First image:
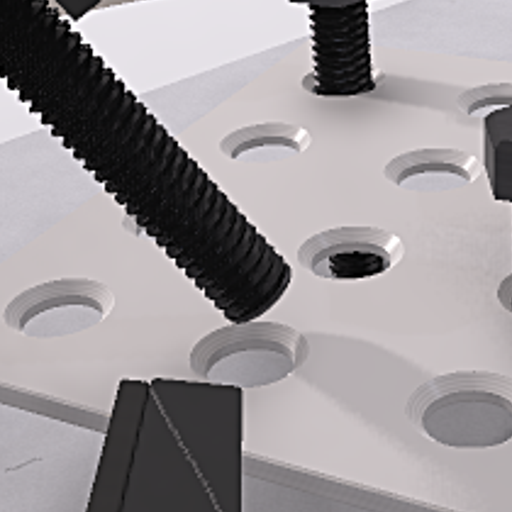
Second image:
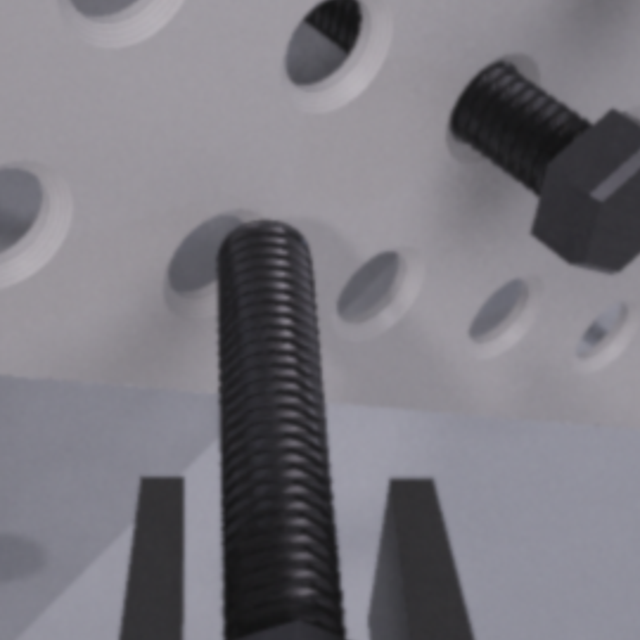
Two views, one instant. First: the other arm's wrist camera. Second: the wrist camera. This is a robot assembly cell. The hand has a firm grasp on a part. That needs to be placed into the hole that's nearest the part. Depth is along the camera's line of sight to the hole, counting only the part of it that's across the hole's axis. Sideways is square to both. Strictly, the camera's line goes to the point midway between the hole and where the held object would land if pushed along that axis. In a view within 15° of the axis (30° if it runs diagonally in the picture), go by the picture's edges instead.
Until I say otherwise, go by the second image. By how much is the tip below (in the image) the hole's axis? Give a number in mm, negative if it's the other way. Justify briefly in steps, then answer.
Tip at [263, 254], hole at [218, 265]
Gap along the axis ≈ 6.3 mm
Pushed straight in, it lands at [235, 227]
Its miss has a component of 39.0 px toward the top of the picture
Scale that way ≈ 7.86 px/mm
Offset = 39.0 / 7.86 = 5.0 mm
Answer: -5.0
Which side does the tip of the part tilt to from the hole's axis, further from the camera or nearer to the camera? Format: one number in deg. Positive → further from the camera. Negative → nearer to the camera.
21
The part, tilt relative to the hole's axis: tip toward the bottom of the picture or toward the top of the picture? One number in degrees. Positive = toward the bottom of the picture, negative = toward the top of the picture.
-26
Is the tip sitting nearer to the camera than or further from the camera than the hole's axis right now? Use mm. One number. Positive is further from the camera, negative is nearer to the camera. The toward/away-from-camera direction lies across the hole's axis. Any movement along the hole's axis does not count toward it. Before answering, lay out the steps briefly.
The second image: tip at [263, 254], hole at [218, 265]
The first image: tip at [261, 294], hole at [248, 353]
Let g be the gap along the axis, d the offset away from the second image's camera, and s the offset downward in the second image
s ≈ -5.0 mm
In the second image it looks 3.1 mm out along the axis: 0.77 g + 0.64 d + 0.01 s = 3.1
In the first image it looks 8.0 mm out along the axis: 0.84 g - 0.46 d - 0.29 s = 8.0
Solving: g = 6.3 mm, d = -2.7 mm
Answer: -2.7
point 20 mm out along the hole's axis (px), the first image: [233, 228]
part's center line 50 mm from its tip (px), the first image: [16, 31]
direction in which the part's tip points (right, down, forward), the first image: [0.61, 0.68, 0.41]
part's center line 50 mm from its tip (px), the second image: [281, 577]
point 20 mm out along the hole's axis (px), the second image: [309, 356]
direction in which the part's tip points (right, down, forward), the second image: [-0.01, -0.69, 0.73]
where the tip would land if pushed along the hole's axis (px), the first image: [265, 332]
